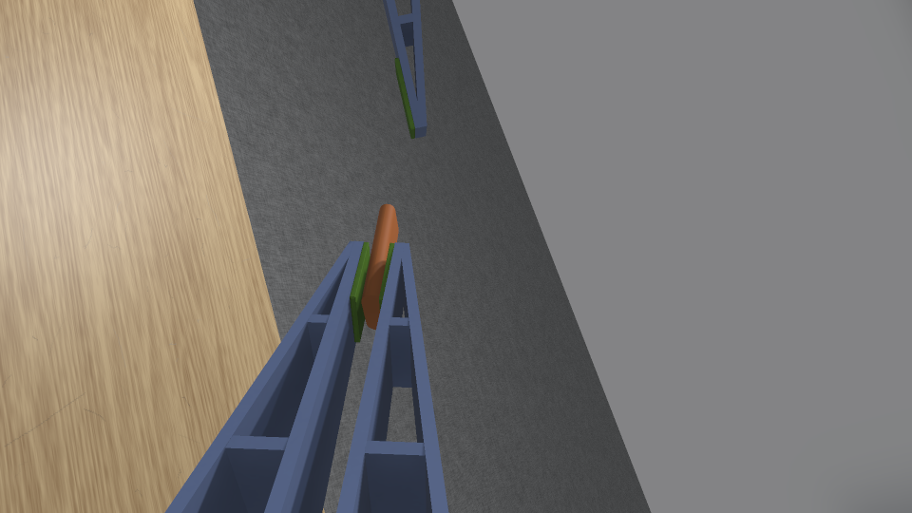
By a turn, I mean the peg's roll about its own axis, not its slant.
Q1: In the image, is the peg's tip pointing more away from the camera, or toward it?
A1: away
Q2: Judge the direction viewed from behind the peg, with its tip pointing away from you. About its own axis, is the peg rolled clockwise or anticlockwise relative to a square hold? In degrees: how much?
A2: anticlockwise, 6 degrees
